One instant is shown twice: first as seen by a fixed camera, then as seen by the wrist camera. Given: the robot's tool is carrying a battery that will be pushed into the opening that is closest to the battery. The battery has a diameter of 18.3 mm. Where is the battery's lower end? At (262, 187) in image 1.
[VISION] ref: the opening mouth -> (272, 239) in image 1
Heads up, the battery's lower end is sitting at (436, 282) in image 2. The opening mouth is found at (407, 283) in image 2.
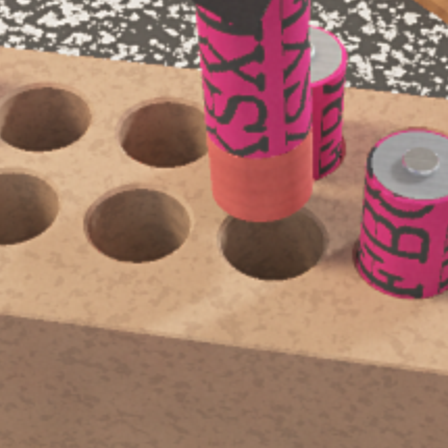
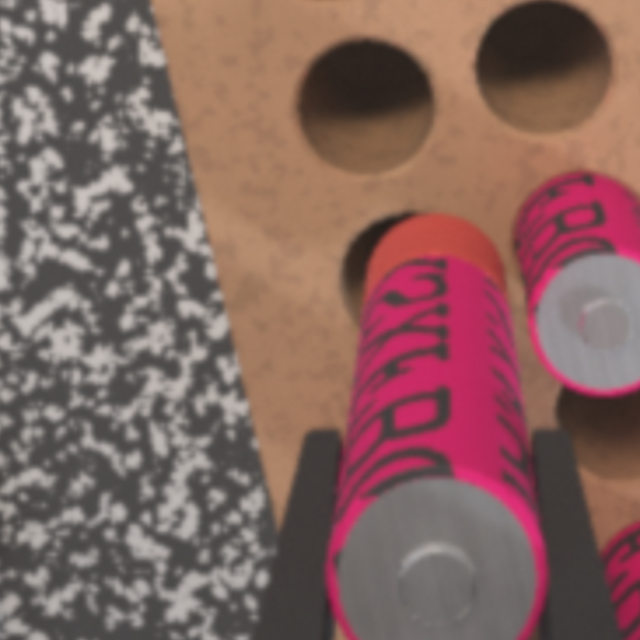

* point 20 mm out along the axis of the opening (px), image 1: (274, 160)
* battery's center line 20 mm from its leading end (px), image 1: (257, 103)
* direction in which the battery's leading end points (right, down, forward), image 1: [0.04, 0.68, 0.73]
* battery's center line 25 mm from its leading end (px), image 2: (436, 366)
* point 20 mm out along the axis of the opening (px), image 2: (403, 354)
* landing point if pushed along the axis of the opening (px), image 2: (436, 256)
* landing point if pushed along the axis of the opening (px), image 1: (262, 219)

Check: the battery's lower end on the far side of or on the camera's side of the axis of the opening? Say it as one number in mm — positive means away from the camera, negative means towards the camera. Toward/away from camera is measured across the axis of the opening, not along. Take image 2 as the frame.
-3.9

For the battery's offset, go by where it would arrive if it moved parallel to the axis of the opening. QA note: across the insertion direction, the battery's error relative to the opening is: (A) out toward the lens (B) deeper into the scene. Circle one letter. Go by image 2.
A

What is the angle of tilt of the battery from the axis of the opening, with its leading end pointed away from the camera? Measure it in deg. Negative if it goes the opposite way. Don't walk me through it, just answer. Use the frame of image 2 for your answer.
3
